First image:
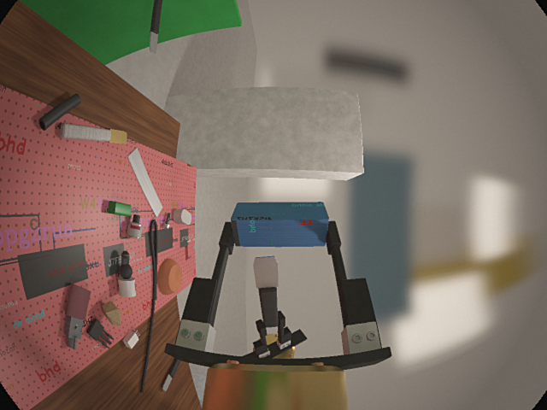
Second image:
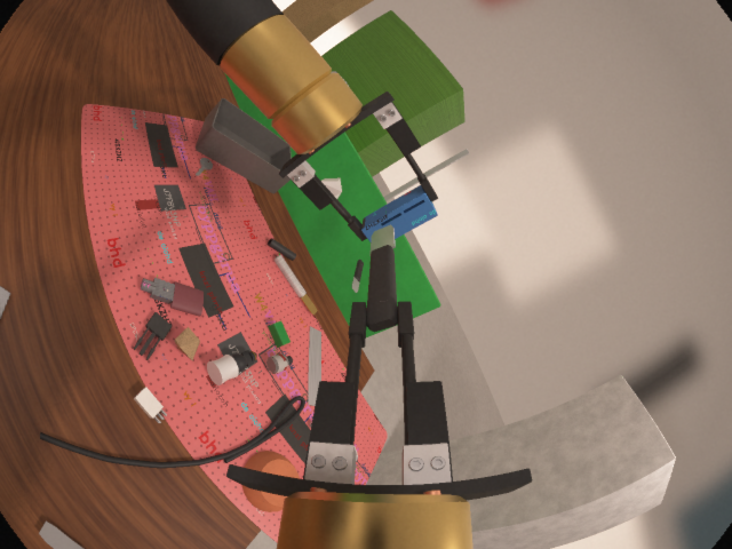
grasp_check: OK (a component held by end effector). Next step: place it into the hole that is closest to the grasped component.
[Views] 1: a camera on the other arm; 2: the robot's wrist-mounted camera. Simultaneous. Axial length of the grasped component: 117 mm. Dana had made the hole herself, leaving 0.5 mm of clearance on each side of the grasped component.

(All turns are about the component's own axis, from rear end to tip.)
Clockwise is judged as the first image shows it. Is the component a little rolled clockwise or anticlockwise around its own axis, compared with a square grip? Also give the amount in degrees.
clockwise, 23°
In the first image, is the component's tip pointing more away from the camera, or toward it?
toward
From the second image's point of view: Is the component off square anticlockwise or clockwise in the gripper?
anticlockwise
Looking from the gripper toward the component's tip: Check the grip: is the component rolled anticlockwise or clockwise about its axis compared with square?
anticlockwise
